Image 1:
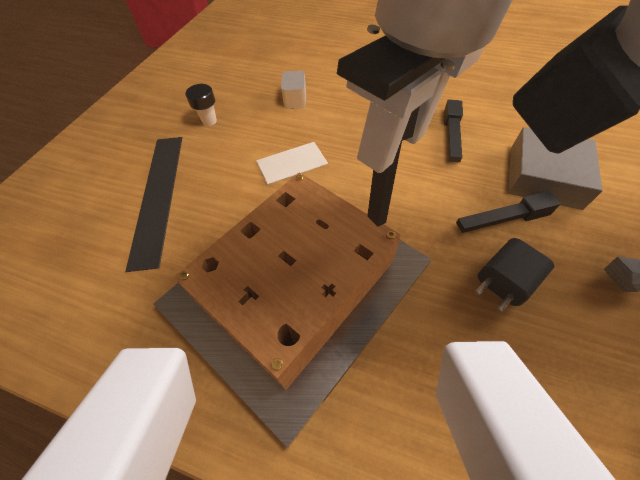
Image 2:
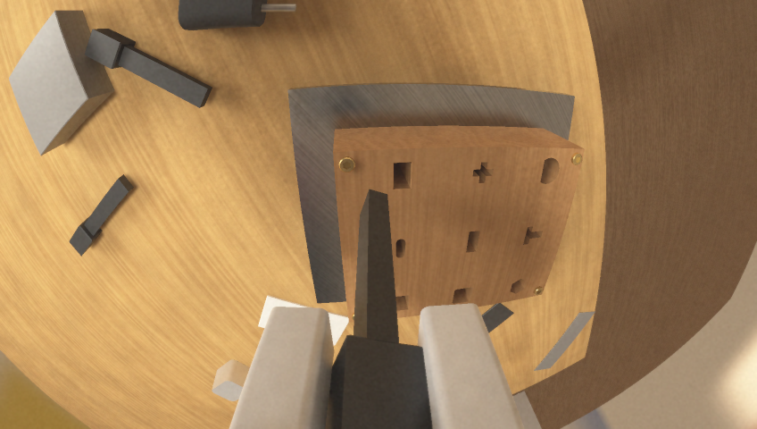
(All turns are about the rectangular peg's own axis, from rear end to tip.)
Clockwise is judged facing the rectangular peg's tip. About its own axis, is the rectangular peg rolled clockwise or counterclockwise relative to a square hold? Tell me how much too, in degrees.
Counterclockwise, 19.0°

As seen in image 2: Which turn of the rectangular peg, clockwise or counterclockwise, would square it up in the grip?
Counterclockwise

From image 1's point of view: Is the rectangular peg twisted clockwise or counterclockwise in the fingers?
Clockwise

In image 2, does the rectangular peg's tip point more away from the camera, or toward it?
Away
